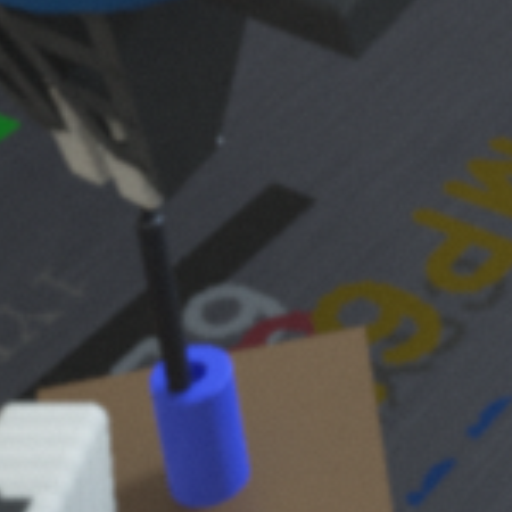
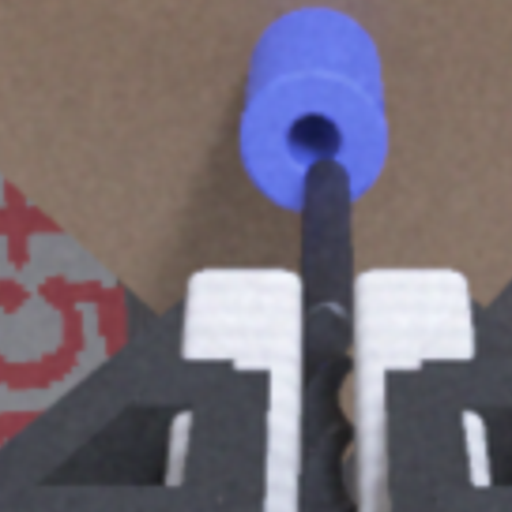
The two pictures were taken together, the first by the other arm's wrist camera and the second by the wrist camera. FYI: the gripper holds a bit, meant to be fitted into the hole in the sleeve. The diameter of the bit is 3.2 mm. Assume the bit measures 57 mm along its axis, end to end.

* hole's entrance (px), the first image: (190, 372)
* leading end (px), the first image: (180, 387)
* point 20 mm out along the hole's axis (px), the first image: (166, 242)
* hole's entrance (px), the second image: (313, 142)
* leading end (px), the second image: (326, 179)
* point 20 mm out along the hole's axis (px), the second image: (310, 250)
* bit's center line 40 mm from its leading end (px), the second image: (326, 454)
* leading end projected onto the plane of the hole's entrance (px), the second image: (326, 179)
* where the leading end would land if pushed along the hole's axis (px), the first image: (180, 388)
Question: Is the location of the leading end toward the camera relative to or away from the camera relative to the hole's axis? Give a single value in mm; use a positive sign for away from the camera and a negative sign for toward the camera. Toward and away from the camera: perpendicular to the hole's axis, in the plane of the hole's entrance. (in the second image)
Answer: 2.5
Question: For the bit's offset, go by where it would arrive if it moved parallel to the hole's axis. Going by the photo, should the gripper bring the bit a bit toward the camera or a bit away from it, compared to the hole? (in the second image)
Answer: A bit toward the camera, 2.5 mm.
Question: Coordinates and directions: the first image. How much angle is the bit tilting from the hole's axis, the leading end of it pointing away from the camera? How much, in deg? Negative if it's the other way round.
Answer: 0
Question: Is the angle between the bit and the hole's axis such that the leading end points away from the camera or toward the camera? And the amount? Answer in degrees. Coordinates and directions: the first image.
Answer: 0 deg
